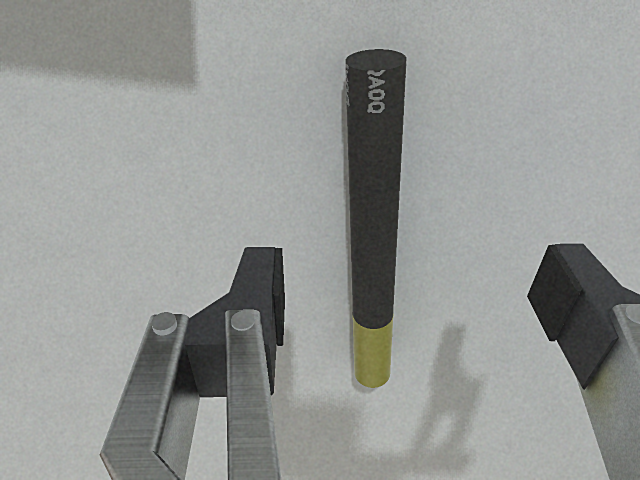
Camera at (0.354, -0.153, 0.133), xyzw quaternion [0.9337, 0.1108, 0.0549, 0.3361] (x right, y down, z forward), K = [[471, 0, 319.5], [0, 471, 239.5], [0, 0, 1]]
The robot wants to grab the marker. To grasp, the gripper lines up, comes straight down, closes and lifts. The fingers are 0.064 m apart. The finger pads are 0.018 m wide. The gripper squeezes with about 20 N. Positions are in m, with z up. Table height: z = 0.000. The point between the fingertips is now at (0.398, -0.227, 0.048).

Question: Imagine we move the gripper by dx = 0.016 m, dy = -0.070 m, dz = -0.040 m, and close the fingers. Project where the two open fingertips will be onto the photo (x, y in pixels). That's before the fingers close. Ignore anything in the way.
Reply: (291, 333) and (445, 330)

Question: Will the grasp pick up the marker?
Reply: Yes.
